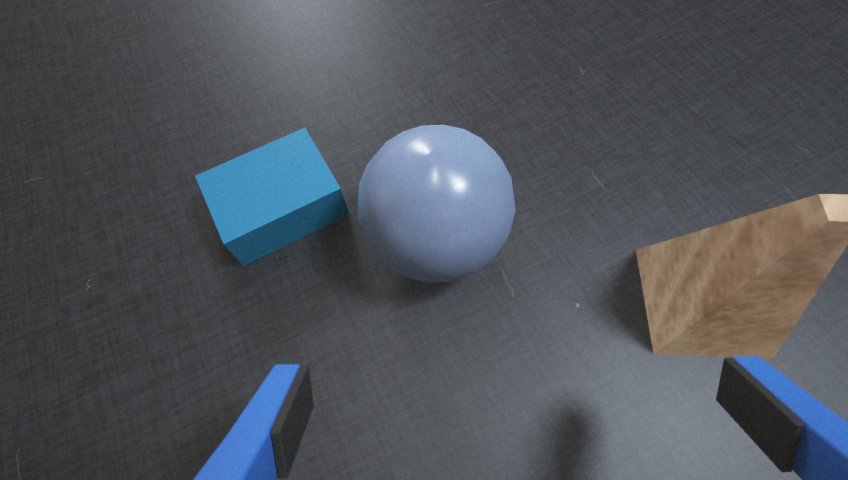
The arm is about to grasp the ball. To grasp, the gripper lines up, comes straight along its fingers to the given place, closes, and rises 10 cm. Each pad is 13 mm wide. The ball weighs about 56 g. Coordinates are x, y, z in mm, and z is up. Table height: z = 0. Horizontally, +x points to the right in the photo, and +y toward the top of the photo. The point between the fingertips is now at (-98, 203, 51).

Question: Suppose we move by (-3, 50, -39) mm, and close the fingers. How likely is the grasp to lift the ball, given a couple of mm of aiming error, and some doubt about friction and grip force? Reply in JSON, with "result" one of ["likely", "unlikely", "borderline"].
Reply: {"result": "unlikely"}

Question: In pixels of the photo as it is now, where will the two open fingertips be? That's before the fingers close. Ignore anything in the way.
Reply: (342, 265) and (617, 259)
